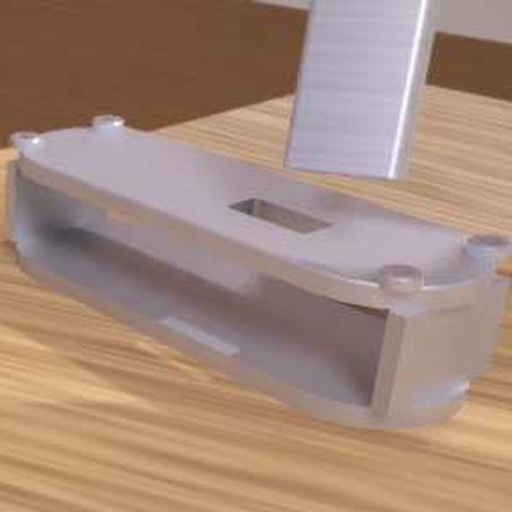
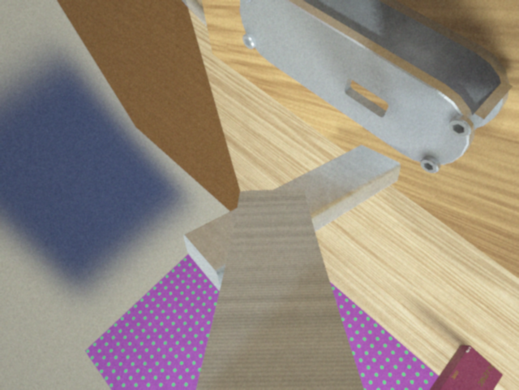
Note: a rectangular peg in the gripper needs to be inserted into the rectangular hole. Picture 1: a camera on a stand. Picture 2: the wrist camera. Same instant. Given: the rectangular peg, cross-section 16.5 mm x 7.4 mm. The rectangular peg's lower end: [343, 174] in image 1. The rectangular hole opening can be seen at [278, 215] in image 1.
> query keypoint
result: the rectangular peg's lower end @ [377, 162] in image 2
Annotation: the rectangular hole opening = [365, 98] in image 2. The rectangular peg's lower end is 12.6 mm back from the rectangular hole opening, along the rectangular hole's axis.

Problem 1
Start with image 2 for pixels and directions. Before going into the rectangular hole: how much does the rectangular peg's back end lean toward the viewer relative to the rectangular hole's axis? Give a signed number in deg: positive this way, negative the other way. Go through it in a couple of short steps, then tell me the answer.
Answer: If it were straight, the rectangular peg would be seen about 57° from end-on
It's seen about 44° from end-on
Its back end leans 57 - 44 = 13° toward the viewer, so its leading end points away from the viewer
Final answer: 13
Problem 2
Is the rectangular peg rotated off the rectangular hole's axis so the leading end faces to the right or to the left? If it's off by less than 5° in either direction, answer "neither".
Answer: Right
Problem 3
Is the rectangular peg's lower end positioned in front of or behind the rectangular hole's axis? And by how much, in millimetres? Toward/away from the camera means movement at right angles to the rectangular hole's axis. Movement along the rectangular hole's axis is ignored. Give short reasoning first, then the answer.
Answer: Image 2: leading end at [377, 162], rectangular hole at [365, 98]
Image 1: leading end at [343, 174], rectangular hole at [278, 215]
Let g be the gap along the axis, d the offset away from image 2's camera, and s the offset to the right in image 2
s ≈ 18.2 mm
In image 2 it looks 11.0 mm out along the axis: 0.78 g + 0.62 d - 0.06 s = 11.0
In image 1 it looks 6.7 mm out along the axis: 0.95 g - 0.19 d - 0.25 s = 6.7
Solving: g = 12.6 mm, d = 3.7 mm
Final answer: Behind, 3.7 mm
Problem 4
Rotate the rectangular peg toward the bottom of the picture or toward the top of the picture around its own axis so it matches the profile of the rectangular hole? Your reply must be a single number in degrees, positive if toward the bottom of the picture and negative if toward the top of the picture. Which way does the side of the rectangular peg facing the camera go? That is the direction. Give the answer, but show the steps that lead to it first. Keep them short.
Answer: Across its leading end, its midline runs from [358, 153] to [399, 173]
Matched to the rectangular hole, that would run from [360, 146] to [395, 180]
So it's rolled about 21° toward the top of the picture
Final answer: 21
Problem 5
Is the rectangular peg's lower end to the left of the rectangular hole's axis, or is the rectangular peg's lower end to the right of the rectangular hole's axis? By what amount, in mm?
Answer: Right, 18.2 mm
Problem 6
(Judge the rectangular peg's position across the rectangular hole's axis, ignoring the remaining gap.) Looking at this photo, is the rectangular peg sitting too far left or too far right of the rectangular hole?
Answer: It's sitting too far right.
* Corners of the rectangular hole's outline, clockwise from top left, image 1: [224, 206], [255, 197], [335, 225], [303, 234]
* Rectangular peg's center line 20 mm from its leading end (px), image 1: [369, 32]
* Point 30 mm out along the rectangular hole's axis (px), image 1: [304, 26]
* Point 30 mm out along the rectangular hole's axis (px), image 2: [307, 153]
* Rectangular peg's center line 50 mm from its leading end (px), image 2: [258, 229]
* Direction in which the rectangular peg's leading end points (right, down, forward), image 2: [0.80, -0.40, 0.46]
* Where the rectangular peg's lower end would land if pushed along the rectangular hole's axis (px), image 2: [399, 139]
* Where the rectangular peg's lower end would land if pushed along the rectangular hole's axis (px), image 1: [330, 255]
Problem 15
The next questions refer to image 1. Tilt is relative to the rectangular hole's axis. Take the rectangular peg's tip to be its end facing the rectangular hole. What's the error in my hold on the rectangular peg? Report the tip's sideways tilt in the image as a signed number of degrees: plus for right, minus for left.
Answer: -2°
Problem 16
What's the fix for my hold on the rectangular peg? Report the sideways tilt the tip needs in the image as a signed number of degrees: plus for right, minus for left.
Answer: 2°
